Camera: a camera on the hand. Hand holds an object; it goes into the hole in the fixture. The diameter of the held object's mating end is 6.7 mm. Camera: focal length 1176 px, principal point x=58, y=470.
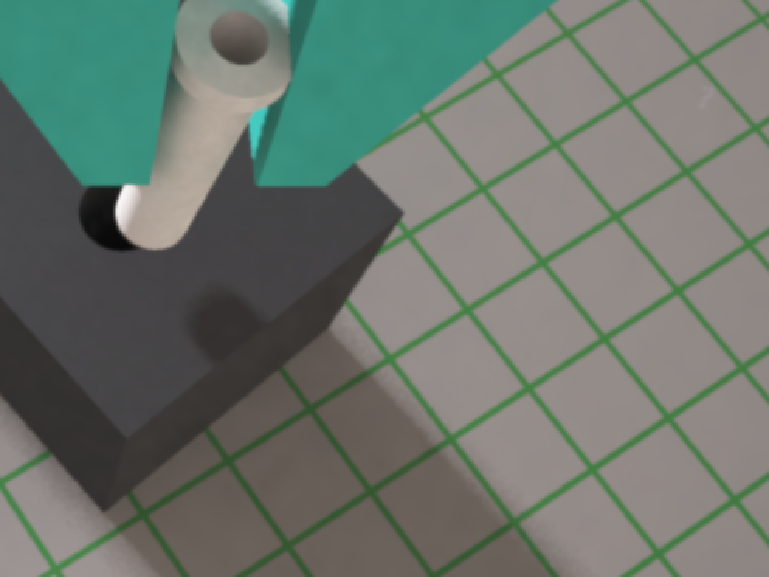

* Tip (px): x=152, y=215
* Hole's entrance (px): x=120, y=213
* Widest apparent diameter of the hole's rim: 85 px
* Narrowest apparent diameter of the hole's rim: 76 px
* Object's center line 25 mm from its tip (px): x=229, y=59
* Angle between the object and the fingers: 14°
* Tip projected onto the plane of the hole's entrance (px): x=146, y=242
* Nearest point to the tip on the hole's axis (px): x=125, y=184
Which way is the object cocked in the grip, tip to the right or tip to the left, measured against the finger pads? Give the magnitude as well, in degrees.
Left, 7°
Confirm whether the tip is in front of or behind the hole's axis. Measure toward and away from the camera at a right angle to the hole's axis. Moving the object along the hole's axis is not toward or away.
In front
